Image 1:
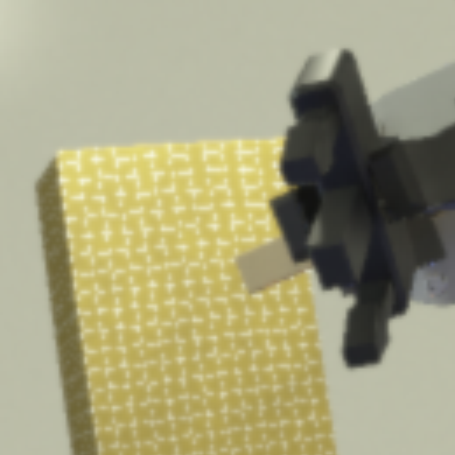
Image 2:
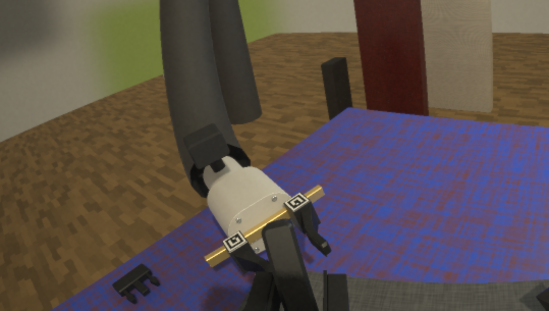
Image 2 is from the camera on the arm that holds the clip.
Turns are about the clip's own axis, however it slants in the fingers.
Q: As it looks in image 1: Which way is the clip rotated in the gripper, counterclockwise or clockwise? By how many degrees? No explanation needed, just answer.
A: Clockwise, 15°
